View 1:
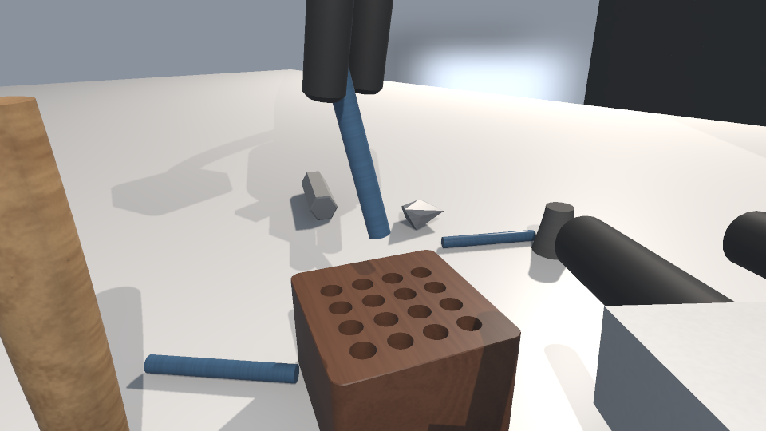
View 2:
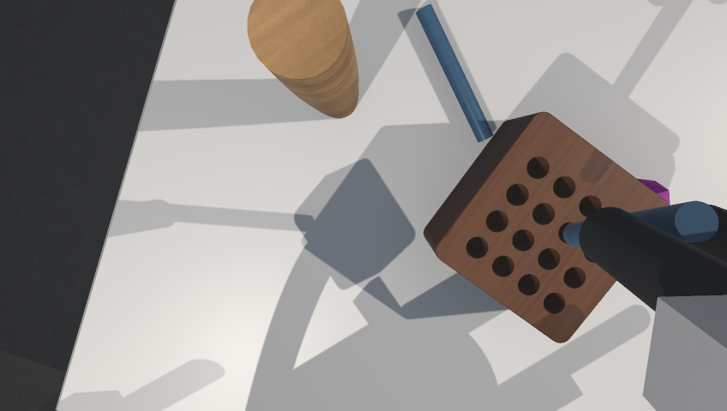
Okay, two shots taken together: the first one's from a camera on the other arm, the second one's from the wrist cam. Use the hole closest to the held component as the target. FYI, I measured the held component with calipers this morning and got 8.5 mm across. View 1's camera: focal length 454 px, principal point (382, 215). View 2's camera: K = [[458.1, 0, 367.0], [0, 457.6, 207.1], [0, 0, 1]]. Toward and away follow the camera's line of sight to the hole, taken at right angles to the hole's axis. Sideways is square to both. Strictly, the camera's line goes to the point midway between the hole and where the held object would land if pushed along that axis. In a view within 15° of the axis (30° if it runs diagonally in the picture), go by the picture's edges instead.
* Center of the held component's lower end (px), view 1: (379, 234)
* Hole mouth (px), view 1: (373, 300)
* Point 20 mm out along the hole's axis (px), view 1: (372, 256)
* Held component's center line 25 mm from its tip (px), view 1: (363, 172)
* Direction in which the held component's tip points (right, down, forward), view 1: [0.24, 0.92, 0.33]
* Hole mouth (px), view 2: (543, 213)
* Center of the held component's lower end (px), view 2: (575, 234)
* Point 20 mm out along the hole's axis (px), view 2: (563, 220)
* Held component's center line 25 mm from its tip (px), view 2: (603, 231)
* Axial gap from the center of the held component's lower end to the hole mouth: 3.0 cm
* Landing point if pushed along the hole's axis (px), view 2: (543, 222)
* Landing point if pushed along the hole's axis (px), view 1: (380, 303)

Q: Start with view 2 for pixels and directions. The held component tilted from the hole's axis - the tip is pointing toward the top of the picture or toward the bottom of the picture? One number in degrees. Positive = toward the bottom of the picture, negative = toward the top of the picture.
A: +9.6

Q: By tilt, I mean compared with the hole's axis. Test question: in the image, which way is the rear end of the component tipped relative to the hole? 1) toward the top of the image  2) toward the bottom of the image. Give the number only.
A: 1

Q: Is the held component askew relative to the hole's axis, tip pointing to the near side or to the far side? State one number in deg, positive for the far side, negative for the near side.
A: +9.2

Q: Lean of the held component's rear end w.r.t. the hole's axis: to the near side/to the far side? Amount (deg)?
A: 9.2 deg to the near side

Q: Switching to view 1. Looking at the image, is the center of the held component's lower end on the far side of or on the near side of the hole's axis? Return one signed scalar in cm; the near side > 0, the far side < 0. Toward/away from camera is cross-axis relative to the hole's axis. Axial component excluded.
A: +0.2

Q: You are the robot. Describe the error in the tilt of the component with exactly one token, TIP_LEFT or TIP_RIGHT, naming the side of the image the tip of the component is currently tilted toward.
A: TIP_RIGHT

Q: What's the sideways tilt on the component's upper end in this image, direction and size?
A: Left, 13.0°
